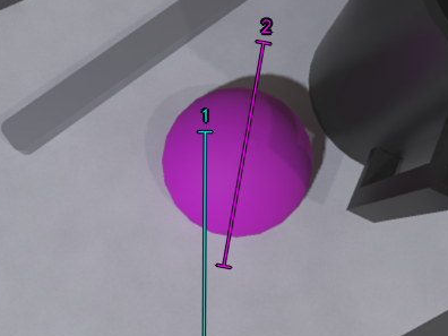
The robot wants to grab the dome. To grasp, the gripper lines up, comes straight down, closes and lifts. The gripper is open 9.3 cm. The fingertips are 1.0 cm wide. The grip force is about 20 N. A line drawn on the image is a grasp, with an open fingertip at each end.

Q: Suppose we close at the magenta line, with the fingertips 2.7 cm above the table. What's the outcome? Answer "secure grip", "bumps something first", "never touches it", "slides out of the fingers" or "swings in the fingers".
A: slides out of the fingers
